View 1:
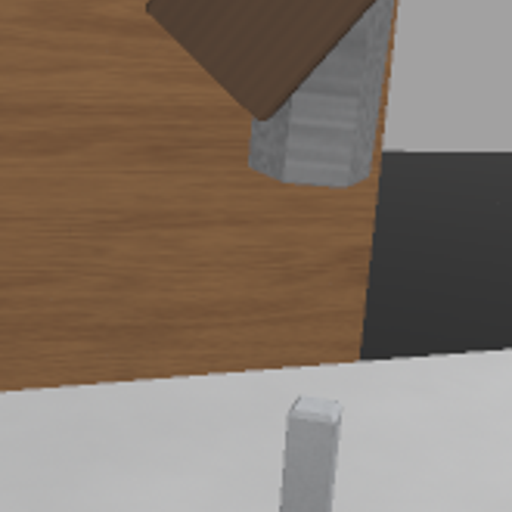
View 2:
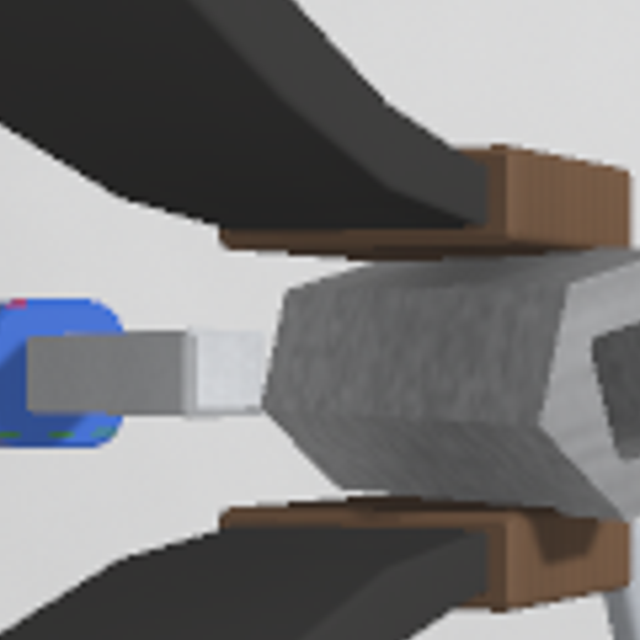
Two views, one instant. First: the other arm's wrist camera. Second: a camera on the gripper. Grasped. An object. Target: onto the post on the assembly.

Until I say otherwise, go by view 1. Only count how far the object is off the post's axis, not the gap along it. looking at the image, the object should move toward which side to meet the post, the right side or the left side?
the right side
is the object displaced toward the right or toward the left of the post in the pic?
toward the left
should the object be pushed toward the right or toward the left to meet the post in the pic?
toward the right
